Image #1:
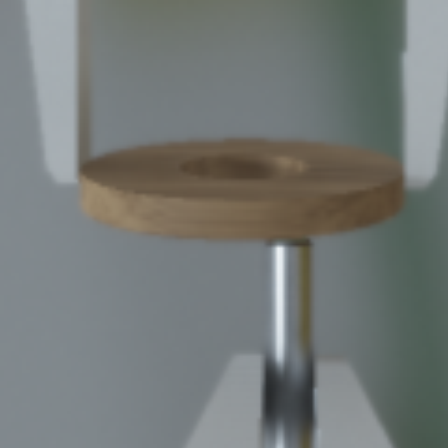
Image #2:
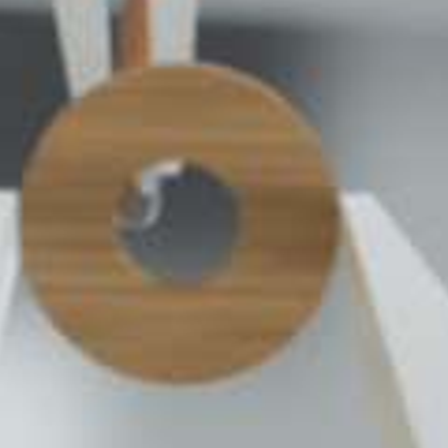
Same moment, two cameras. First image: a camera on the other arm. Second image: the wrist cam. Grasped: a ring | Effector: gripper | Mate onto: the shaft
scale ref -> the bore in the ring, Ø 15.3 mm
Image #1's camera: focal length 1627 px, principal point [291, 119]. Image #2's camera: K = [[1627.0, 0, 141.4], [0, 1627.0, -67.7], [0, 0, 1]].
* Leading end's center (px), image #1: [243, 203]
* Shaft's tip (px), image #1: [289, 238]
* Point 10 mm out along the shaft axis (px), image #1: [289, 153]
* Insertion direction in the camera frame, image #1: [0.00, 1.00, 0.04]
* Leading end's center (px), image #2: [178, 217]
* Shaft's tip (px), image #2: [133, 207]
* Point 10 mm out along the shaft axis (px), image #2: [131, 235]
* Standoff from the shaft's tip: 4.1 mm
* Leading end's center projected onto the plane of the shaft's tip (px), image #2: [177, 206]
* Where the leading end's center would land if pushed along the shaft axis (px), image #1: [243, 238]
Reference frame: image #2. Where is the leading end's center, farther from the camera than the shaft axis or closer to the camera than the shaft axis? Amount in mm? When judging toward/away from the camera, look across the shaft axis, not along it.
0.2 mm closer
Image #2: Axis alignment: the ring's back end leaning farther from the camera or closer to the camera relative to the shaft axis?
Closer
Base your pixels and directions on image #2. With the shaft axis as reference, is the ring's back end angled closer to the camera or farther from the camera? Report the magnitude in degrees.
7° closer
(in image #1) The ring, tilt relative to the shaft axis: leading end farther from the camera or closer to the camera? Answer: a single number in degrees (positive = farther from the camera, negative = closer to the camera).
+7
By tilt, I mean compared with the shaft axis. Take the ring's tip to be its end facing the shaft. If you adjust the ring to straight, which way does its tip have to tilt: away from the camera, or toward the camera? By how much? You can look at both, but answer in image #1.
Toward the camera, 7 degrees
